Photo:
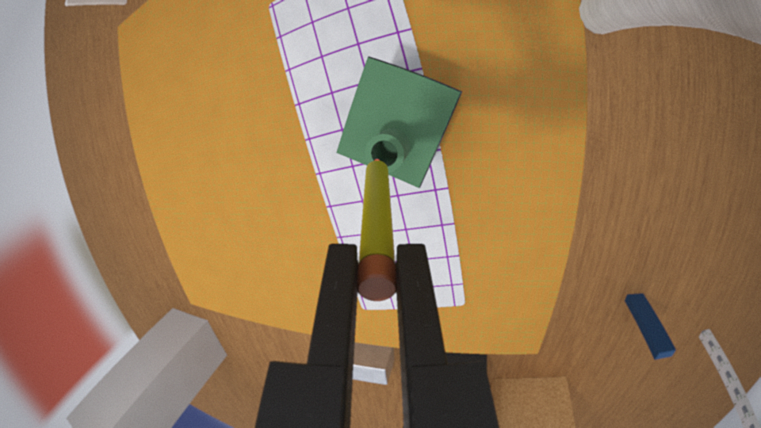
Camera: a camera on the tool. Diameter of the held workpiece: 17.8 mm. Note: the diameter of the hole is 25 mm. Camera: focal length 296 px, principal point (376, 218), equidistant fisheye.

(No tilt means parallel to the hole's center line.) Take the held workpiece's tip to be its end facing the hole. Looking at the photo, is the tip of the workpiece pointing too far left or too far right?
It's pointing too far left.

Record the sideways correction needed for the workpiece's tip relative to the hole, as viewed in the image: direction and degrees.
Right, 15°

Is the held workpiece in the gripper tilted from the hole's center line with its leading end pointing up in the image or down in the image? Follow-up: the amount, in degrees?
Up, 8°

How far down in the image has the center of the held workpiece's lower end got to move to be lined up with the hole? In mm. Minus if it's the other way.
-1
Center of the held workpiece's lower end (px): (376, 159)
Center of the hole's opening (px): (384, 153)
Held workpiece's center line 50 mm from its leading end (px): (376, 186)
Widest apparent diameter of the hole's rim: 27 px
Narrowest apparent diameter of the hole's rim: 26 px
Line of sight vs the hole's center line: 19°
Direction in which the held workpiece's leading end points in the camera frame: [0.00, -0.55, 0.83]
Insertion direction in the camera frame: [0.25, -0.42, 0.87]
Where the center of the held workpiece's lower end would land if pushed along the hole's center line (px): (382, 154)
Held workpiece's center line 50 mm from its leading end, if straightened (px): (358, 176)
